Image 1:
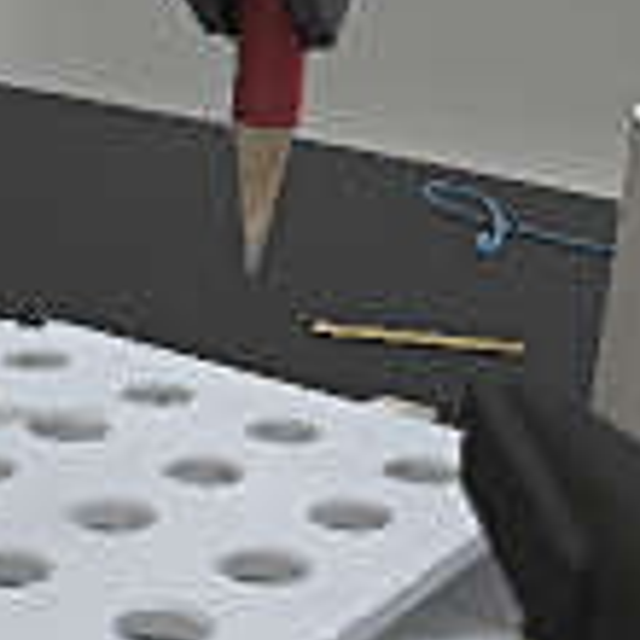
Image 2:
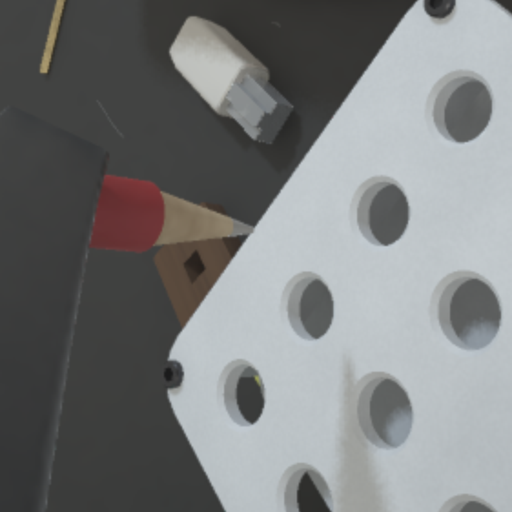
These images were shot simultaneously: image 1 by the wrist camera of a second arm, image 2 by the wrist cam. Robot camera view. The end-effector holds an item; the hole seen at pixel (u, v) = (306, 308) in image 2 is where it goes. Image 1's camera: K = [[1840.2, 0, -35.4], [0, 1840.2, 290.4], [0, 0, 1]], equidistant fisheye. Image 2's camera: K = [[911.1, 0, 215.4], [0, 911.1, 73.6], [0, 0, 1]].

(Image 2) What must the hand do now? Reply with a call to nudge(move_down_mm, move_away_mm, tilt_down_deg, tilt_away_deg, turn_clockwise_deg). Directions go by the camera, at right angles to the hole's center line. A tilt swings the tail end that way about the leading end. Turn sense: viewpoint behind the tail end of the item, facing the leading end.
nudge(13.0, 6.6, 0, 0, 0)
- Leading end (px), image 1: [250, 272]
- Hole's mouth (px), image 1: [152, 392]
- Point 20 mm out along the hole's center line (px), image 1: [162, 274]
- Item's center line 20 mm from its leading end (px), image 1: [262, 148]
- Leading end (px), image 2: [252, 230]
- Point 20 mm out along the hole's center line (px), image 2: [231, 304]
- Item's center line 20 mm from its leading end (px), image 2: [162, 218]
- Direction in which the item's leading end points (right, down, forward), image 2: [0.73, 0.20, 0.66]
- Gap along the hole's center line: 23 mm
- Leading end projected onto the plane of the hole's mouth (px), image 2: [337, 240]
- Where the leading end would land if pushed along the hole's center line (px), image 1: [236, 407]
